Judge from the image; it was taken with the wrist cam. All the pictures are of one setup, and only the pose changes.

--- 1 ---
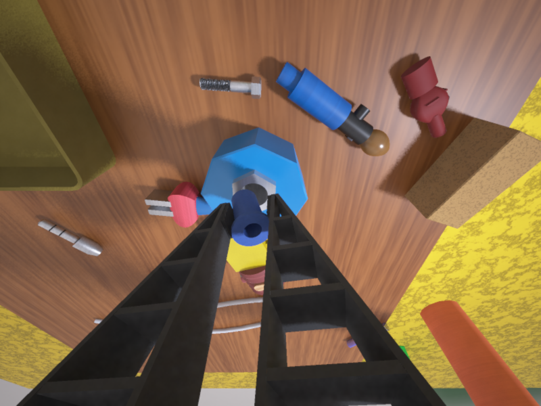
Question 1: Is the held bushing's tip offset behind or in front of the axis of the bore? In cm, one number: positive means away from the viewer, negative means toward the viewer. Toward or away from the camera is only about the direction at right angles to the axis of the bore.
0.33
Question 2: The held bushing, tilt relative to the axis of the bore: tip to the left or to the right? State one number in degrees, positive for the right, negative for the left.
-15.1
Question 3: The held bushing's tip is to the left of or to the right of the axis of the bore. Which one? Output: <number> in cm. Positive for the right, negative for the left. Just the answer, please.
-0.50
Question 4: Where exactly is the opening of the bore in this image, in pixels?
[254, 195]
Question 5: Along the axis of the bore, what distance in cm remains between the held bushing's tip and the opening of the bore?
0.22 cm

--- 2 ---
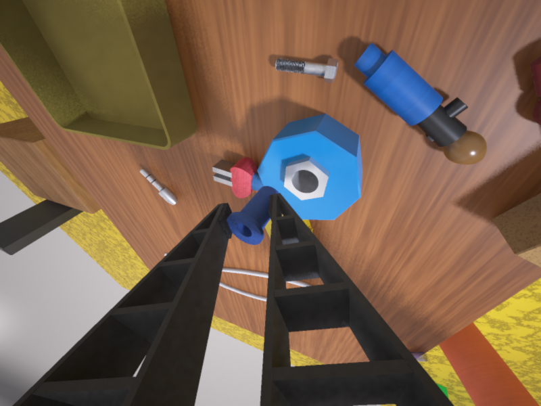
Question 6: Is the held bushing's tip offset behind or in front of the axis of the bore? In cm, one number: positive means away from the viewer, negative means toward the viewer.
0.91
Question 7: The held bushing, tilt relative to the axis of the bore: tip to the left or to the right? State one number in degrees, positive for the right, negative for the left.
4.7
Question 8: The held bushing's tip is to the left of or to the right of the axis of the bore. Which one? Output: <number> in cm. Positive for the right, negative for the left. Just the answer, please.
-1.33
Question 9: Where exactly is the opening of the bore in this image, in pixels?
[304, 182]
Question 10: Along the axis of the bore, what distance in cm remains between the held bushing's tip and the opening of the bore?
1.49 cm

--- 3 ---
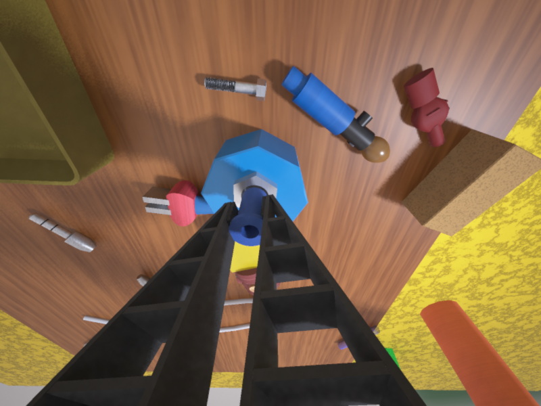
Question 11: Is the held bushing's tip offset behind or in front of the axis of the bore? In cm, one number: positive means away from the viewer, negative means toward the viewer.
0.00
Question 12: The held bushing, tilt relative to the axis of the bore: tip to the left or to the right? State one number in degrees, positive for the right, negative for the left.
0.0
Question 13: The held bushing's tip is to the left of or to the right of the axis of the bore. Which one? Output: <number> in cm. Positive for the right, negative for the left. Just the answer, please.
0.00
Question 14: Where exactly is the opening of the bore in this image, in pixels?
[255, 197]
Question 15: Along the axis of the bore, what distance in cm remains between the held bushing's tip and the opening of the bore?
0.11 cm

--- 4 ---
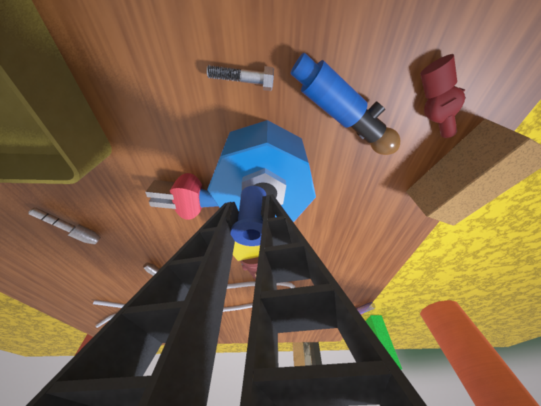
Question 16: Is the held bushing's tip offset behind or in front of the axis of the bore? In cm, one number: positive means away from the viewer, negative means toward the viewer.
0.12
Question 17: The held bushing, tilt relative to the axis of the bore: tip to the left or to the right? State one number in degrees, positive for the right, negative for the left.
-1.5
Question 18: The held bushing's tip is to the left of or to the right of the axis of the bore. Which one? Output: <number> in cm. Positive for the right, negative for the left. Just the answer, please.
-0.54
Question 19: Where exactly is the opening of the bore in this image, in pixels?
[263, 193]
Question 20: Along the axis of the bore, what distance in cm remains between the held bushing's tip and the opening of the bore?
0.05 cm

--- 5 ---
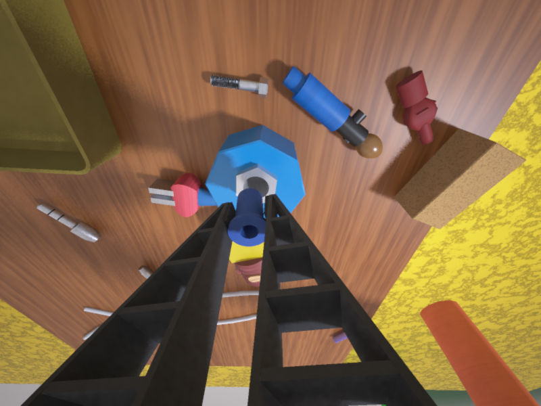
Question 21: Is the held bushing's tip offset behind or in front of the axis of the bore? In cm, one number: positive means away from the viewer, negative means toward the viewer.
0.11
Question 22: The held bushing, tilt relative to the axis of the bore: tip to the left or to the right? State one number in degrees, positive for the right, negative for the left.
-5.1
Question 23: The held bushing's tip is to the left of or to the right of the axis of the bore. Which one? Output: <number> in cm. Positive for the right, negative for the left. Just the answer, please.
-0.24
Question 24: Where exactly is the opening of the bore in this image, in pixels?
[256, 188]
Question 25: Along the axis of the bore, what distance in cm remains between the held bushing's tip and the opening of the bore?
1.08 cm

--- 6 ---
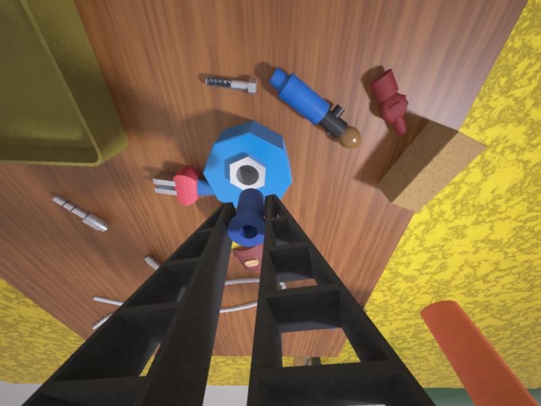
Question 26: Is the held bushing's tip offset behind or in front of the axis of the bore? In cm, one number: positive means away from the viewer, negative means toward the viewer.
-0.23
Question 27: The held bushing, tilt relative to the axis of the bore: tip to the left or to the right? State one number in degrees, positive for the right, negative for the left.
-2.8
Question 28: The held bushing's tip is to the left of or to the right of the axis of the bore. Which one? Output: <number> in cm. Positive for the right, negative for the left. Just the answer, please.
0.54
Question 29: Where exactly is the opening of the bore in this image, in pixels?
[247, 175]
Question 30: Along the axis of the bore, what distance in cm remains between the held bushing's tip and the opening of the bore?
2.93 cm

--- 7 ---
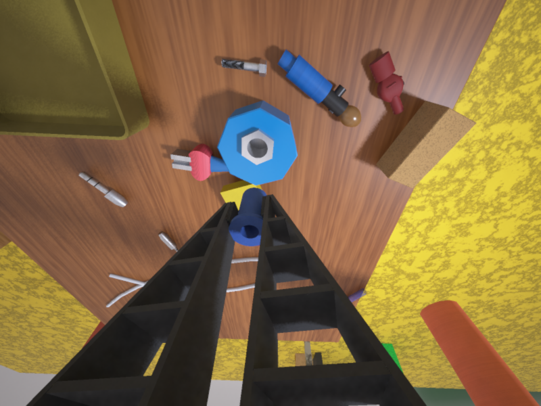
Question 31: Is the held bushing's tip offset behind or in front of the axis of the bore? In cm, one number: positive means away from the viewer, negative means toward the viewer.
0.69
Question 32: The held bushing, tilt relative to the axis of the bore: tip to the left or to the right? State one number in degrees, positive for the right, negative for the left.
-1.0
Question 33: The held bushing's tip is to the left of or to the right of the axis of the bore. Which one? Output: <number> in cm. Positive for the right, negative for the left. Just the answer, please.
0.52
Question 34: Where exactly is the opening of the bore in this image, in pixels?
[257, 148]
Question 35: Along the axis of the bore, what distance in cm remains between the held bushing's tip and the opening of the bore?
5.51 cm

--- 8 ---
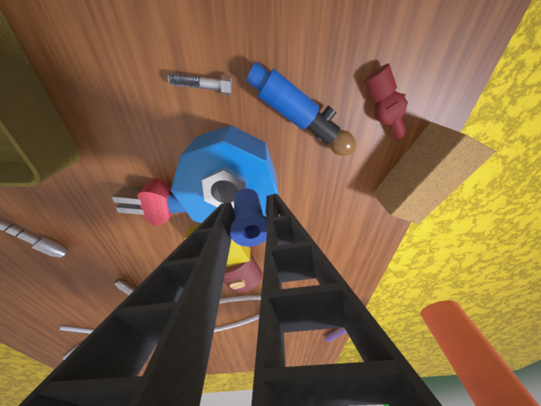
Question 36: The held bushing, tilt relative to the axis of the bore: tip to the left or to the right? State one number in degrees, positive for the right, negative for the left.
-8.4
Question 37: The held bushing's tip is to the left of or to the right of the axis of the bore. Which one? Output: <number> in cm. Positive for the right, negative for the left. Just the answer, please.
1.26
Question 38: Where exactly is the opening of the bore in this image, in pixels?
[224, 192]
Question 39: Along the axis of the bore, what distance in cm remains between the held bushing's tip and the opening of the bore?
0.43 cm
